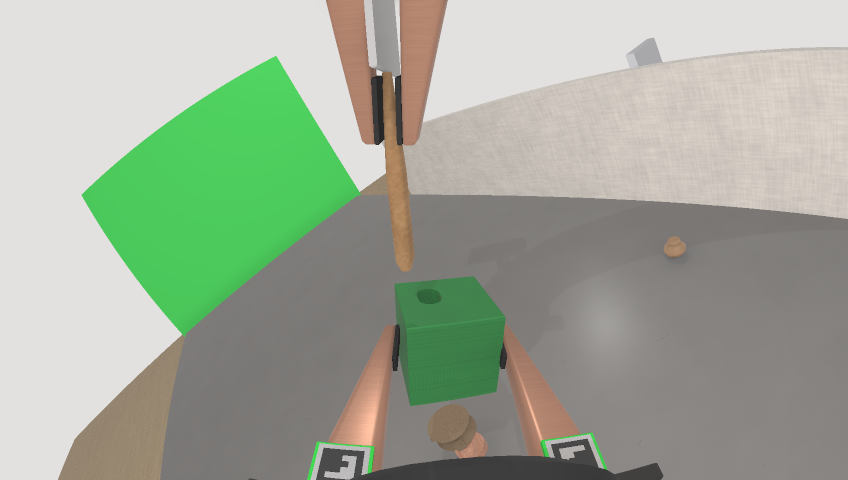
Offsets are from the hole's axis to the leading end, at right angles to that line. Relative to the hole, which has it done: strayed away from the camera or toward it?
toward

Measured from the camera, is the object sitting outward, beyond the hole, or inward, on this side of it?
Inward

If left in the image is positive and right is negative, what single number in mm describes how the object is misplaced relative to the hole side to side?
+8.5 mm

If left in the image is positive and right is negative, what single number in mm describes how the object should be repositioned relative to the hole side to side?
-8.5 mm

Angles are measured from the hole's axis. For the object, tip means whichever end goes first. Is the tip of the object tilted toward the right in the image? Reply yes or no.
yes

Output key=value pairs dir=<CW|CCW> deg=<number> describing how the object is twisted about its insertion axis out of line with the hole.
dir=CW deg=20
